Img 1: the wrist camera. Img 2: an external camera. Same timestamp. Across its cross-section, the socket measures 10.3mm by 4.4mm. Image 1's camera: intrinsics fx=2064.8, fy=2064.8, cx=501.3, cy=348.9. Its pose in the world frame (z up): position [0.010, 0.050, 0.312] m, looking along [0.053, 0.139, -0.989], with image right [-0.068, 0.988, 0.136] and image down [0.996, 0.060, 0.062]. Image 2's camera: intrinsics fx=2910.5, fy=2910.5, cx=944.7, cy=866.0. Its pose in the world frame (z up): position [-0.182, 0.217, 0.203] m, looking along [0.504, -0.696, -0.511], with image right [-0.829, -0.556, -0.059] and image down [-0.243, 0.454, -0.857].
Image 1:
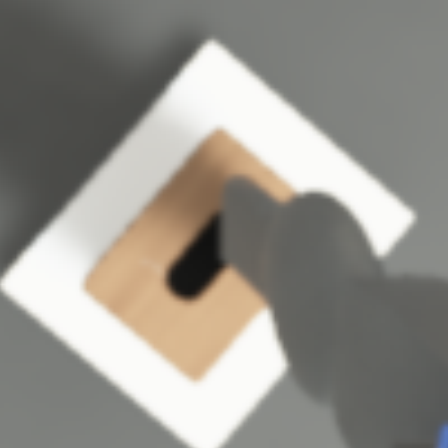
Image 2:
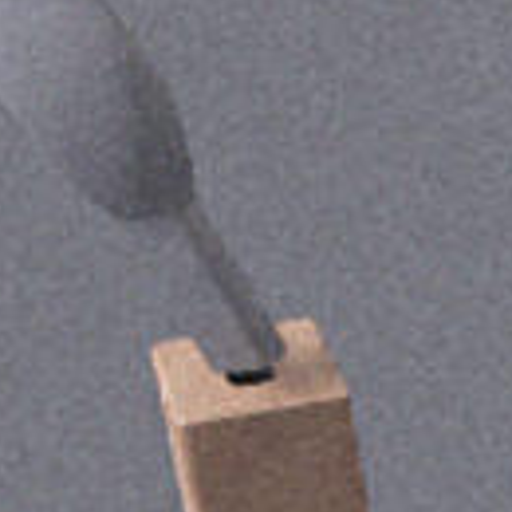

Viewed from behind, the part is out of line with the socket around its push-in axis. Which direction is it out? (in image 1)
Counterclockwise
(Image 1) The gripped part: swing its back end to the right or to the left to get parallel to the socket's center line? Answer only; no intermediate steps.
Left
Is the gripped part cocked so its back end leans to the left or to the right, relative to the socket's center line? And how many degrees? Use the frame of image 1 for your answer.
Right, 14.4 deg
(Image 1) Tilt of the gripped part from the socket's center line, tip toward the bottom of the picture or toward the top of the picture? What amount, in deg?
Up, 13.6 deg
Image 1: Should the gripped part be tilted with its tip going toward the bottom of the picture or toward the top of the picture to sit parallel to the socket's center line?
Down
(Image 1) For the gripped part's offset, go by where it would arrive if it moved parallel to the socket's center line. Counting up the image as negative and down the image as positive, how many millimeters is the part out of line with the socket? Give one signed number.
-3.4 mm
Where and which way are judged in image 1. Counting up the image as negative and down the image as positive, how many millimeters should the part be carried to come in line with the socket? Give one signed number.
+3.4 mm
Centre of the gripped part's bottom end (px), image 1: (237, 219)
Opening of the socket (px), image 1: (207, 255)
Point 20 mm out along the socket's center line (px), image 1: (206, 259)
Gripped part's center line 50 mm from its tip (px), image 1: (413, 379)
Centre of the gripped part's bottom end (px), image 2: (250, 361)
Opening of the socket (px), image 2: (247, 366)
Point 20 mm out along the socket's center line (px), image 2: (205, 148)
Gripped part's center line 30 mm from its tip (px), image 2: (63, 58)
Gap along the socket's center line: 2.0 mm
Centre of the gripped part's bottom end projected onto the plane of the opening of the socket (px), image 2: (254, 383)
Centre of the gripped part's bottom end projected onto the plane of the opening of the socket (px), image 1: (237, 219)
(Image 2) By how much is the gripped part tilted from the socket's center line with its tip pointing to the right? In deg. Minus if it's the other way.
20.0
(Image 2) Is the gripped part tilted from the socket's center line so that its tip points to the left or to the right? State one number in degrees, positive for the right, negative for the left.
20.0
